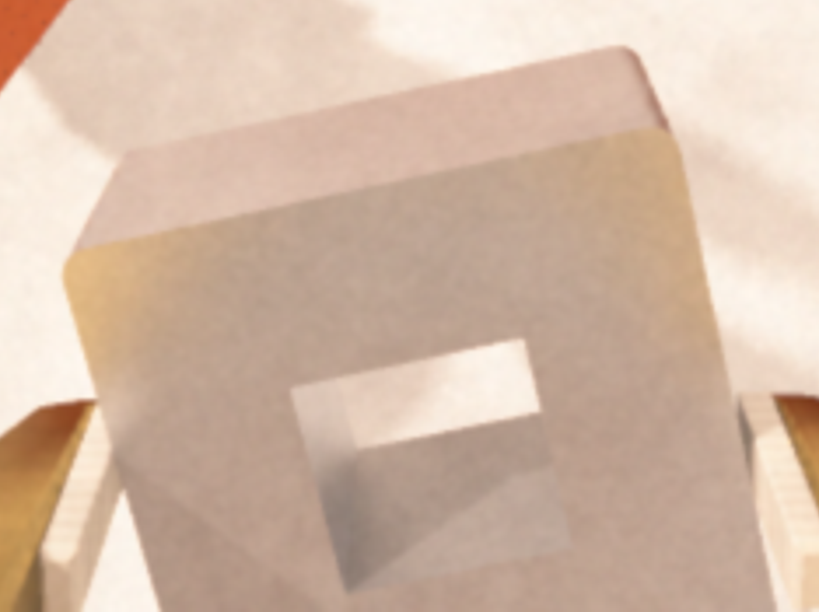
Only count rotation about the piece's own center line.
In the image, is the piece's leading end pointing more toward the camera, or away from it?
away

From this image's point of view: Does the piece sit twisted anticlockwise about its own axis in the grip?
yes

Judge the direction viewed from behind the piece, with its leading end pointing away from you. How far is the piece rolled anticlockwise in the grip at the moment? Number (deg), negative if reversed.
12
